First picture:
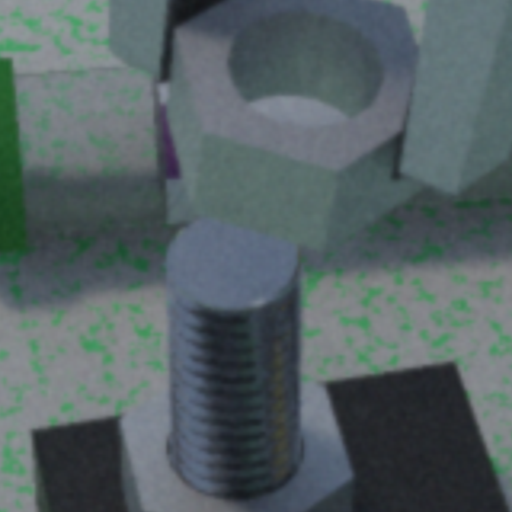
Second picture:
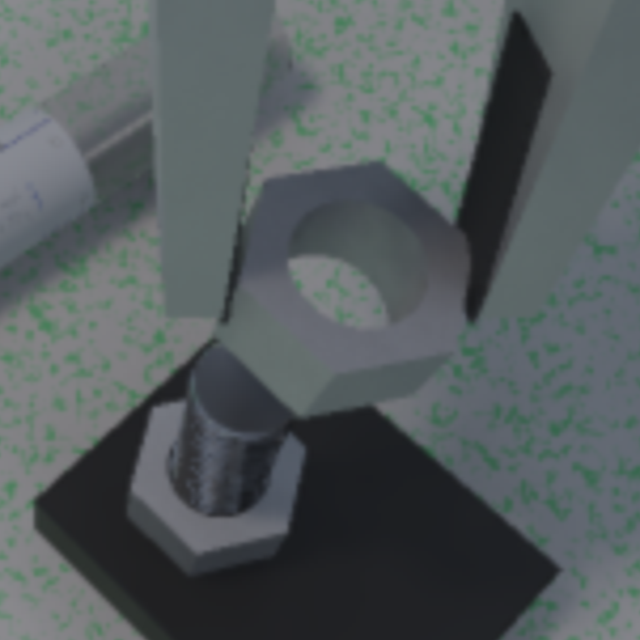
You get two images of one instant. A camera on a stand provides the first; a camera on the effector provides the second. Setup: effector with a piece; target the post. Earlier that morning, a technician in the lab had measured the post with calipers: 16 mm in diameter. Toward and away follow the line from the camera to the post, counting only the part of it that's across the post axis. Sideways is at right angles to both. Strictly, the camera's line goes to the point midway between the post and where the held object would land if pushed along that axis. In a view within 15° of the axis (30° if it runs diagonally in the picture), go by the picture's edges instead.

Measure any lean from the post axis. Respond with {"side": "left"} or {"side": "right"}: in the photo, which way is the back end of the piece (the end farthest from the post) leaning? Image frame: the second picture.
{"side": "right"}
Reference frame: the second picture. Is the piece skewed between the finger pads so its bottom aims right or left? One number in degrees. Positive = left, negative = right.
7
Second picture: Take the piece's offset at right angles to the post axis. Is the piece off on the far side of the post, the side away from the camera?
Yes
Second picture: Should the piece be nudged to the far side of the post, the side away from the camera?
No
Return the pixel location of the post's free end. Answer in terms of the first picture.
[234, 257]
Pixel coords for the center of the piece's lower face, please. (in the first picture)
[292, 152]
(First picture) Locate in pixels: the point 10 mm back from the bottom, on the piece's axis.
[302, 90]
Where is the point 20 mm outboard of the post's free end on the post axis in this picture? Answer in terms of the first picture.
[233, 131]
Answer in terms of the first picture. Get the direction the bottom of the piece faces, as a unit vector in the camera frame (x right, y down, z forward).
[-0.04, 0.68, 0.73]
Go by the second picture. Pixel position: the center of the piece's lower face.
[322, 314]
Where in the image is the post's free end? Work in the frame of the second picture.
[247, 385]
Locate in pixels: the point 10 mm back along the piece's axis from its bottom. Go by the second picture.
[348, 277]
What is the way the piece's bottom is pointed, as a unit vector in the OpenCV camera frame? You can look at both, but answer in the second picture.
[-0.11, 0.40, 0.91]
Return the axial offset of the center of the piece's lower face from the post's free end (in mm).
19.3 mm
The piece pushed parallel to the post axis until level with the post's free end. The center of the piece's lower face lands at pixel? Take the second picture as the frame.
[296, 377]
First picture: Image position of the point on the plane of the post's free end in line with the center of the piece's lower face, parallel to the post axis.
[291, 273]
